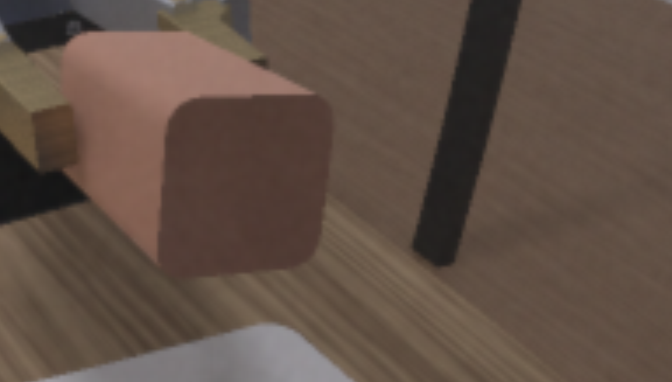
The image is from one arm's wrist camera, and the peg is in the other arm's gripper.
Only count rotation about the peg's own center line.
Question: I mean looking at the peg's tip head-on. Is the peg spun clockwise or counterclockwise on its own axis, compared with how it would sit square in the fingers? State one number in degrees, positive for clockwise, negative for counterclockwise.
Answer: 11
